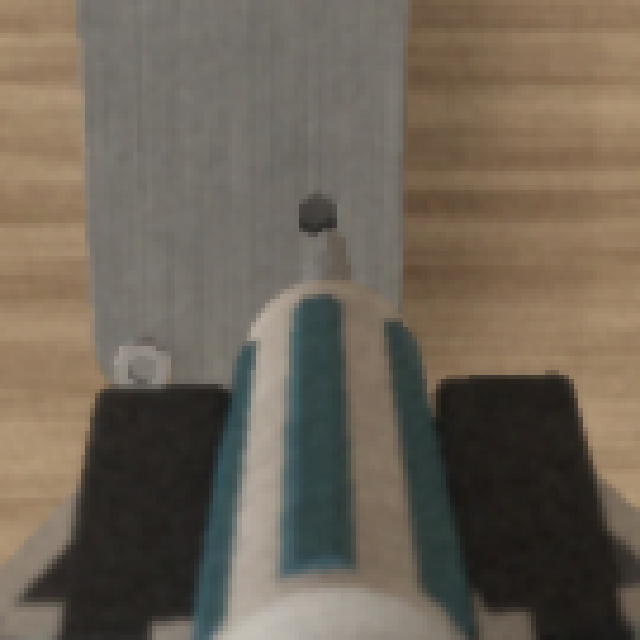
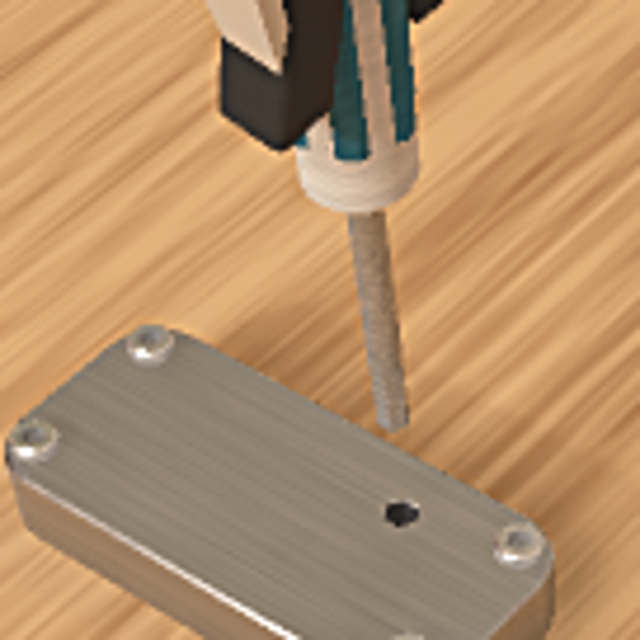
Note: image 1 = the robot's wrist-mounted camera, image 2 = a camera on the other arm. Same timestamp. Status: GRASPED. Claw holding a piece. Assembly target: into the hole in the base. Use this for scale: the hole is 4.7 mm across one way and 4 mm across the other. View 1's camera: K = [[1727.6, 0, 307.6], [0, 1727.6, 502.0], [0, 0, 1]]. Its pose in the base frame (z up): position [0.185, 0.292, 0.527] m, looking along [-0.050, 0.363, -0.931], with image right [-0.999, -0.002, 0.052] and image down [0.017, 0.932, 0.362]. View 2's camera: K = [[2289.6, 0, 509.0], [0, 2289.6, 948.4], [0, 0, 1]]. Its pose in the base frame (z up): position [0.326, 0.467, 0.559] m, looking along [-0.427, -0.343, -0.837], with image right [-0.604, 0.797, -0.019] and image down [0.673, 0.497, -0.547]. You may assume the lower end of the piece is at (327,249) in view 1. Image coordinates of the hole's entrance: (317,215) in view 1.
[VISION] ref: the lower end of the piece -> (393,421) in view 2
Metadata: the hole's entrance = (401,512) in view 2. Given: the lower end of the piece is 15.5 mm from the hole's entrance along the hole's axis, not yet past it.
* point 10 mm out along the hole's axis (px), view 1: (323,236)
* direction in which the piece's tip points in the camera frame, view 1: [0.00, -0.36, 0.93]
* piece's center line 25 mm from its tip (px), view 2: (372,261)
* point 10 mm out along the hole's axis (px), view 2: (396,454)
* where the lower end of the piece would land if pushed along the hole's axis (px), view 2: (401,512)
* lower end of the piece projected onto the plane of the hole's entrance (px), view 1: (318,215)
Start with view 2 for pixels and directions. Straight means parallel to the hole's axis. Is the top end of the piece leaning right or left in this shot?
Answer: Left.
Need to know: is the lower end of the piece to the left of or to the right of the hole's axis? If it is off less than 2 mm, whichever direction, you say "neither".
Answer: neither
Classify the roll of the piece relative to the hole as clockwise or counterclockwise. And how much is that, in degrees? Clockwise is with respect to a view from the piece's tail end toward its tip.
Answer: Hard to tell from this view: somewhere between 17° clockwise and 11° counterclockwise. I'd look again from closer, or from another side.
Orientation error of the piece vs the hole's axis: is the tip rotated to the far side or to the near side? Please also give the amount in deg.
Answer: 2° to the far side
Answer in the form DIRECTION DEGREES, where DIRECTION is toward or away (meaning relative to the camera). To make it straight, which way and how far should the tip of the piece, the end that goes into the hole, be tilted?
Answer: toward 2
